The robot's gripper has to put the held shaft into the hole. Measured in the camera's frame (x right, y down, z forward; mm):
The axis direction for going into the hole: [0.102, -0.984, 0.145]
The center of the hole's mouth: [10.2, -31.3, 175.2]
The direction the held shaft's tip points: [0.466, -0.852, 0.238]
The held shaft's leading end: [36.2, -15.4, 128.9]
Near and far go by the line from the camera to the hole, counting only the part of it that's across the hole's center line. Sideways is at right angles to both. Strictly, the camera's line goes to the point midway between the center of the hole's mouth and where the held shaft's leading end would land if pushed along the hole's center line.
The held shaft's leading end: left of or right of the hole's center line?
right
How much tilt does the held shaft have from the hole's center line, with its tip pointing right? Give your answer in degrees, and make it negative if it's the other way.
21
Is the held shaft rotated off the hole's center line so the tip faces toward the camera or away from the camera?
away
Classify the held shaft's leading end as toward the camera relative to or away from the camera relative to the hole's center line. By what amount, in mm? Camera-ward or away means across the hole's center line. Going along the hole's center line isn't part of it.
toward, 40 mm
